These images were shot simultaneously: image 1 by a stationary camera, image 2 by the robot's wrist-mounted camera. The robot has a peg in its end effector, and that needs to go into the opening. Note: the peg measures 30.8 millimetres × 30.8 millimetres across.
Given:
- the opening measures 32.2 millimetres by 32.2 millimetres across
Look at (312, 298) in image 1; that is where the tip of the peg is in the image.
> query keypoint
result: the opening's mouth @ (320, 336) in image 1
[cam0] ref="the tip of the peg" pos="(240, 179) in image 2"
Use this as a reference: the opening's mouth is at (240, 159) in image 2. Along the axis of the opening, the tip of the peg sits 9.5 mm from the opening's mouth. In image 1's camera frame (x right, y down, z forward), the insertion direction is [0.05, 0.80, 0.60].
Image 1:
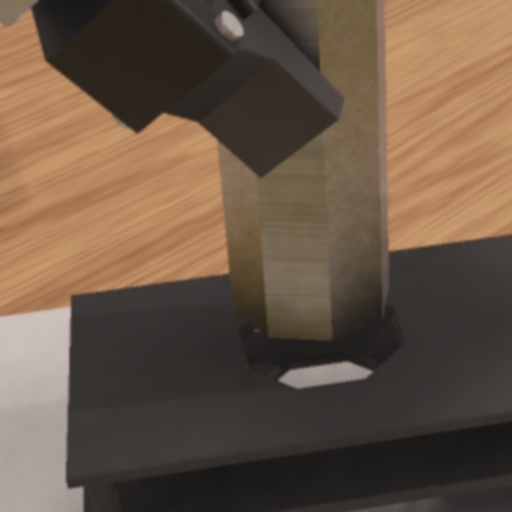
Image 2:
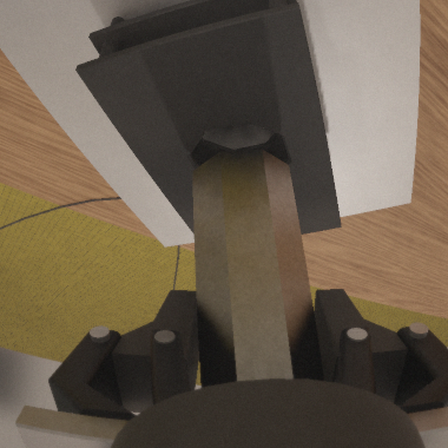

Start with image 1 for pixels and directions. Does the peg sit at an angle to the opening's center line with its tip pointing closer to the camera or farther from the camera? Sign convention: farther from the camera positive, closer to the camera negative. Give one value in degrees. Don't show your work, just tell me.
-2

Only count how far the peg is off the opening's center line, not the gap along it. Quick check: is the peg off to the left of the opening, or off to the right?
It's off to the left.

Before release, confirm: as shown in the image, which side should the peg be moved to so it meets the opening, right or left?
Right

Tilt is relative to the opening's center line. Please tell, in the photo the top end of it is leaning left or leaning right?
right

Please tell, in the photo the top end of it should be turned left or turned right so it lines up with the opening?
left
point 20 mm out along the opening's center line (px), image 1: (312, 255)
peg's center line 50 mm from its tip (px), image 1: (299, 68)
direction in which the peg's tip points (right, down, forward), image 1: [0.01, 0.82, 0.57]
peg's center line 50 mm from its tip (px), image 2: (256, 329)
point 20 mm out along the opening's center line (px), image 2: (242, 207)
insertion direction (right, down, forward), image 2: [-0.03, -0.78, 0.63]
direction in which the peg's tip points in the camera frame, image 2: [-0.08, -0.80, 0.59]
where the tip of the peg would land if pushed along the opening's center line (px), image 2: (239, 157)
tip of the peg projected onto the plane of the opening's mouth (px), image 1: (316, 336)
